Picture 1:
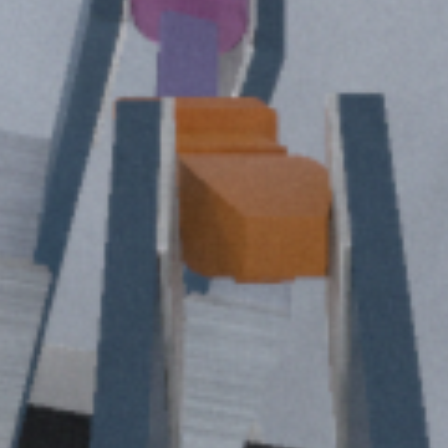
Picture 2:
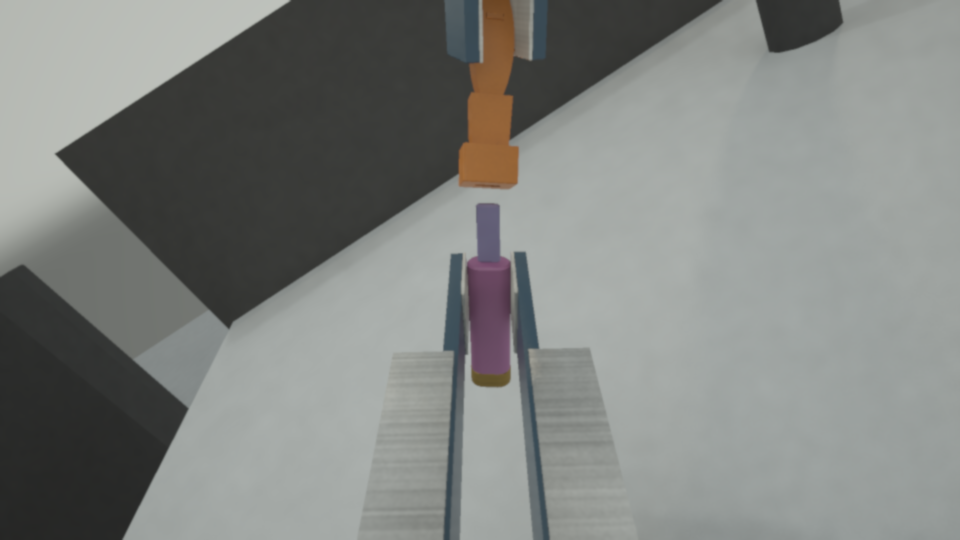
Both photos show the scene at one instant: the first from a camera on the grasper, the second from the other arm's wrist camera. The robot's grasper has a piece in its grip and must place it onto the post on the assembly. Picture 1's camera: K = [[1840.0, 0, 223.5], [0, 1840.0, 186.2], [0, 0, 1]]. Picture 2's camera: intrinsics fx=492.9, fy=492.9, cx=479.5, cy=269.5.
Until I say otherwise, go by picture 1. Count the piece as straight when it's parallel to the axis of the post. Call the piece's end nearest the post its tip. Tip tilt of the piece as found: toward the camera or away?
As found, the tip is tilted 29° away from the camera.

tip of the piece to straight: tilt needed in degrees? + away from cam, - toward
-29°

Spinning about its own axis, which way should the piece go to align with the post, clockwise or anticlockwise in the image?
It should go clockwise.

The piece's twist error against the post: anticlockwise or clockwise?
The twist error is anticlockwise.

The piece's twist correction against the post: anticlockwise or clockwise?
The twist correction is clockwise.

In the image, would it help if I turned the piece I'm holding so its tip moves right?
Yes

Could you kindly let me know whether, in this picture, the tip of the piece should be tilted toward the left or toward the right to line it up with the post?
The tip should be tilted toward the right.
